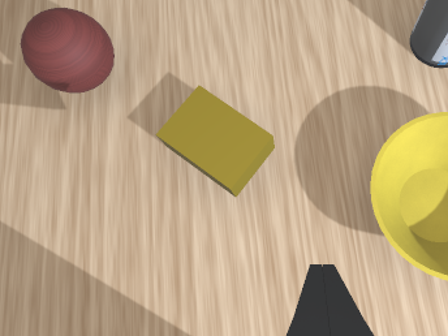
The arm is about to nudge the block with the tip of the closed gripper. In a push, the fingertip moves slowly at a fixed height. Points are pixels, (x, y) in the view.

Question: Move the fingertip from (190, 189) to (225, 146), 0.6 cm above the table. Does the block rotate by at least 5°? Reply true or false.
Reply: true
